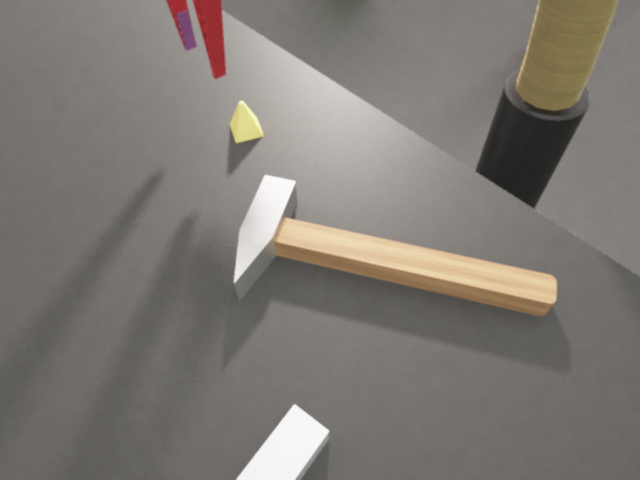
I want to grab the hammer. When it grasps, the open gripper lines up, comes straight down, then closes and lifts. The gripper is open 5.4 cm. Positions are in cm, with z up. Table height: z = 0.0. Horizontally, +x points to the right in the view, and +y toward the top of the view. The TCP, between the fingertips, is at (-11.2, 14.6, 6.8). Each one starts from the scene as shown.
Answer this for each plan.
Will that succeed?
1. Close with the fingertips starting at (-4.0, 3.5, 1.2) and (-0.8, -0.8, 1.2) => No
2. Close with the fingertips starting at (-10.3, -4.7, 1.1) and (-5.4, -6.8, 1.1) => No
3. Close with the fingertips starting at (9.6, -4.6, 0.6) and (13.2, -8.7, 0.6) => No
